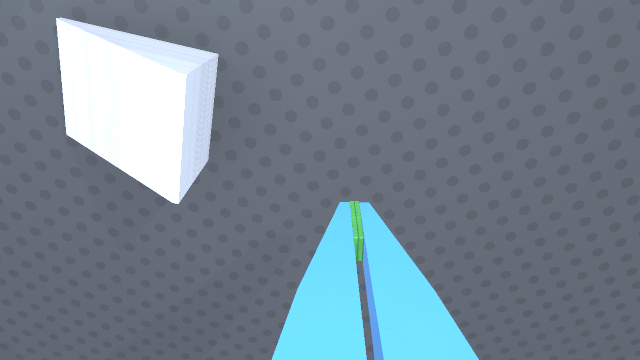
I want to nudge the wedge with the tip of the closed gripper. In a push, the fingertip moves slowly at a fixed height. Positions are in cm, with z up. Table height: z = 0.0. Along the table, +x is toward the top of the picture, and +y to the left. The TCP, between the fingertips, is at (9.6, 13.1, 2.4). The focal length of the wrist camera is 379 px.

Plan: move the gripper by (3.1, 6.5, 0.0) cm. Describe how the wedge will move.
It slides along with almost no turn.

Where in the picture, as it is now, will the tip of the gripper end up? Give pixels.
(164, 132)

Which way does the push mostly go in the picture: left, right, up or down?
left
